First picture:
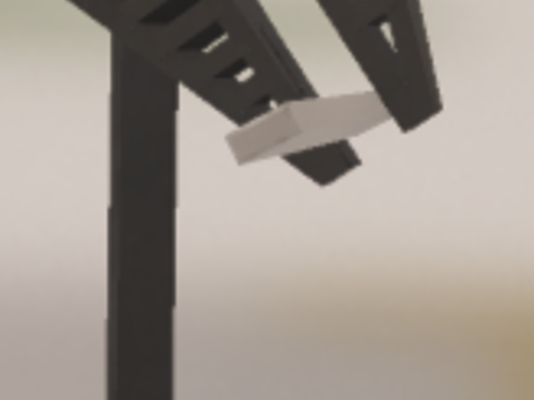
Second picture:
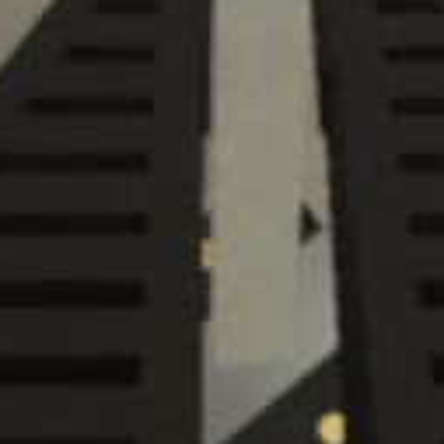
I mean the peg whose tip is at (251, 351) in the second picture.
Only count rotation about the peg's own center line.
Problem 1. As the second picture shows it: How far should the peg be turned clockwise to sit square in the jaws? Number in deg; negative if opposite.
6
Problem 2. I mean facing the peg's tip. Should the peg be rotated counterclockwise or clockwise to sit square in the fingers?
counterclockwise
